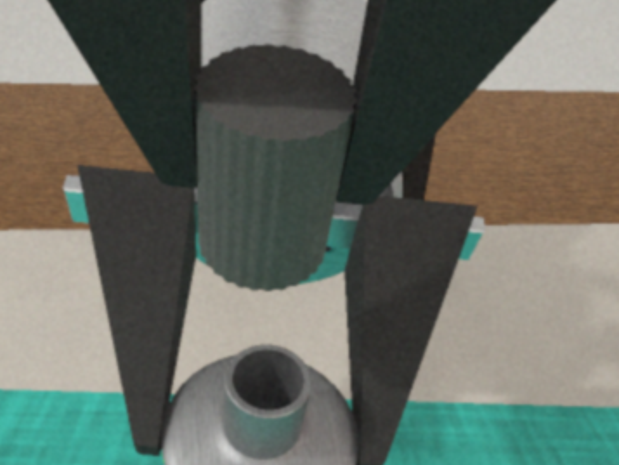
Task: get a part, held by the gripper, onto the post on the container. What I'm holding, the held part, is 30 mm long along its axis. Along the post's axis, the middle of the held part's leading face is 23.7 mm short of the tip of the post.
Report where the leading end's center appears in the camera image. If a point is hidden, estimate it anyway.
(262, 243)
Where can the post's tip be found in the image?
(268, 378)
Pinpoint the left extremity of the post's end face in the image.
(224, 374)
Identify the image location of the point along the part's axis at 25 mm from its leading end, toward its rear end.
(273, 119)
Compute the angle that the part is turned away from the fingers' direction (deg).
0°
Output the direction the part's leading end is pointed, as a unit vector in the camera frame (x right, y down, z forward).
[-0.08, 0.54, 0.84]
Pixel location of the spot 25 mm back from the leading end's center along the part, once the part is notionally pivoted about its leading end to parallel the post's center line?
(273, 119)
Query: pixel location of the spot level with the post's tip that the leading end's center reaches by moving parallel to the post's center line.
(255, 324)
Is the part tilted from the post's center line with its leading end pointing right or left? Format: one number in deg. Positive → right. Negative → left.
0
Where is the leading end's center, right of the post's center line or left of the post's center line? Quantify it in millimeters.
left, 3.9 mm
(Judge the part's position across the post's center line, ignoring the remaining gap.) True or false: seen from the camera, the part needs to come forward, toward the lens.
True
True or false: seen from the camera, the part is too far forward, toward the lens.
False
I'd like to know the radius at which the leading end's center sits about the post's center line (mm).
13.9 mm
